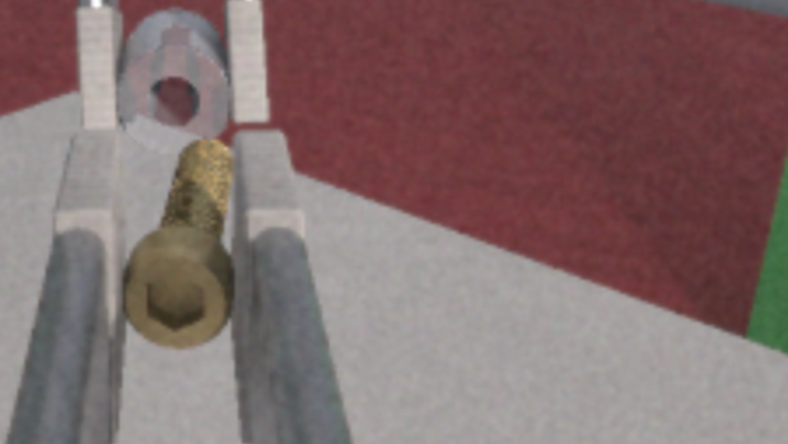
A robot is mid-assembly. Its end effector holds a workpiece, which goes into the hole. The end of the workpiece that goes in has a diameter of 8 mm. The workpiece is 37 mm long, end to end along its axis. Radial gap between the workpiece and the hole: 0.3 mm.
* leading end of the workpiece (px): [206, 163]
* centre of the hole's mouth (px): [173, 102]
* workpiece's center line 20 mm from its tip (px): [191, 229]
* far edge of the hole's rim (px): [173, 127]
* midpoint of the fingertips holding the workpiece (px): [178, 235]
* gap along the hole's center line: 23.8 mm
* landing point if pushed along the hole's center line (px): [203, 108]
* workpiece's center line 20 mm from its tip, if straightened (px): [208, 225]

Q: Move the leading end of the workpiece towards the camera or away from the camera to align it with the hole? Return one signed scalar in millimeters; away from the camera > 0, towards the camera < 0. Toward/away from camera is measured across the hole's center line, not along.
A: -1.1

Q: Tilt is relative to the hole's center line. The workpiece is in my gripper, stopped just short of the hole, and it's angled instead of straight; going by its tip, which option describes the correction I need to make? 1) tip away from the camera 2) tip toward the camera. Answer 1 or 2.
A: 1

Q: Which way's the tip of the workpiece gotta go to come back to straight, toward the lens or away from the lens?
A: Away

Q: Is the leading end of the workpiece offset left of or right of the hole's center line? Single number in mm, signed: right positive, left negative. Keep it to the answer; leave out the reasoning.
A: 4.8

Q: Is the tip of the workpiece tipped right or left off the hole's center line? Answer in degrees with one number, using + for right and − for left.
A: 6

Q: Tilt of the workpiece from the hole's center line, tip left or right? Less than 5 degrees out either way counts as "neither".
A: right
